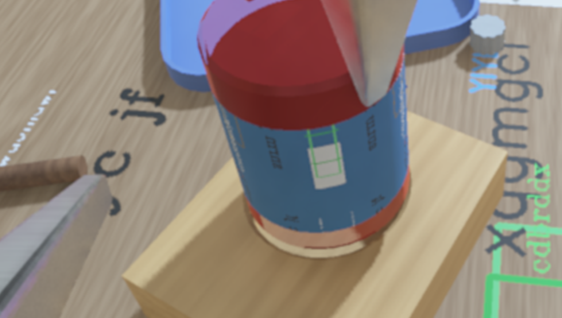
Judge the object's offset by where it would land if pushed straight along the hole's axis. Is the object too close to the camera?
Yes.

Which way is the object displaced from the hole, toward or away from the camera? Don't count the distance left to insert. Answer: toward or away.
toward

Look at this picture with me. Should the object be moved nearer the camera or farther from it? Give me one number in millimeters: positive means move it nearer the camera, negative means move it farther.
-6.5 mm
